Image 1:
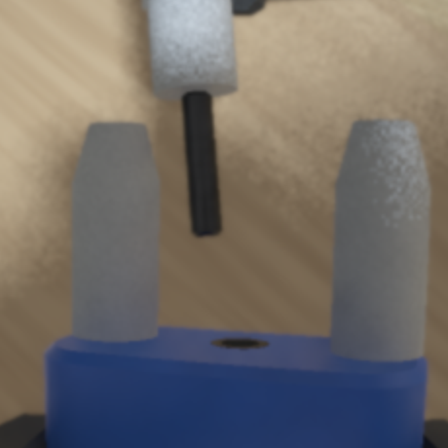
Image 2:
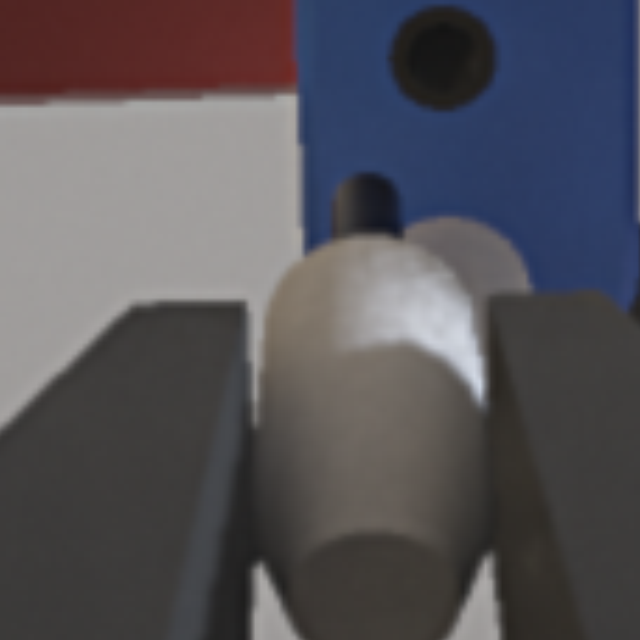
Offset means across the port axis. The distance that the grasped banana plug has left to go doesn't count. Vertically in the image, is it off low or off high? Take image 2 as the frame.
Low
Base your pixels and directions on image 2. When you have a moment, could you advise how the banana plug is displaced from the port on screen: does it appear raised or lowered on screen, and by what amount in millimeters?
Lowered, 5.9 mm
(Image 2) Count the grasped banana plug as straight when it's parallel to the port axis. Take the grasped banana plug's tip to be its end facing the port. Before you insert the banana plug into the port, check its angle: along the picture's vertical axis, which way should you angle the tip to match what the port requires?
Down
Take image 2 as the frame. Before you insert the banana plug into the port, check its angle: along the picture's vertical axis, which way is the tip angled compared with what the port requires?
Up
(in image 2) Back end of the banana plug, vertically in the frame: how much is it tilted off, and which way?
6°, down
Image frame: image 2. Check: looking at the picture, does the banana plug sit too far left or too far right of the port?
Too far left
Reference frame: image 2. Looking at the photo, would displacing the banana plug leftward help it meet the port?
No
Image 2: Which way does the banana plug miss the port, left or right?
left
